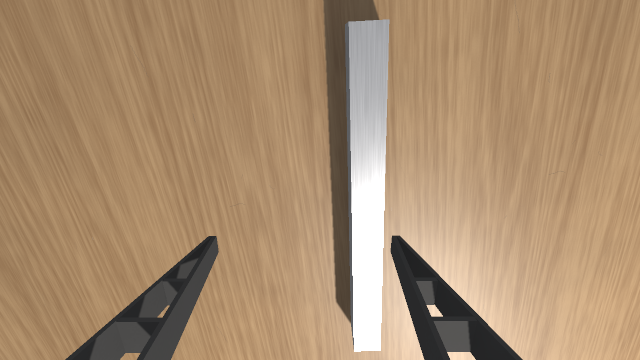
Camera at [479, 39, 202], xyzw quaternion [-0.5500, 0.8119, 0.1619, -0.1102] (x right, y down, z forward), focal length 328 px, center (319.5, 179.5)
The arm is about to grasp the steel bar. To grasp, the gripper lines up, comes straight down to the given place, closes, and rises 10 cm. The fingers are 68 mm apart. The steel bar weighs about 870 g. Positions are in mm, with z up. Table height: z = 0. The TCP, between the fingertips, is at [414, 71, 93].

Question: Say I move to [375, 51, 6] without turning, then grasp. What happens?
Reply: It's held firmly, and lifts cleanly.

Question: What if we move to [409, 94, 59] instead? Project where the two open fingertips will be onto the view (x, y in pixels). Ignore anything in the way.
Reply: [201, 228] and [336, 227]

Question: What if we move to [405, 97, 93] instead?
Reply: [173, 281] and [337, 280]

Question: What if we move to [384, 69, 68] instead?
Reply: [264, 261] and [402, 261]

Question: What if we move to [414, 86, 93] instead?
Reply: [184, 255] and [354, 255]
